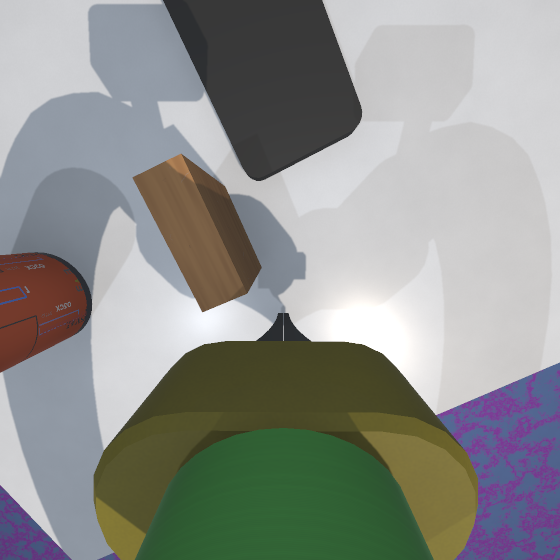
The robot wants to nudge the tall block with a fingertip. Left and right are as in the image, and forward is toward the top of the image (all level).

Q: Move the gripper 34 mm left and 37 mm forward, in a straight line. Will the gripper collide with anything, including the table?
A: Yes
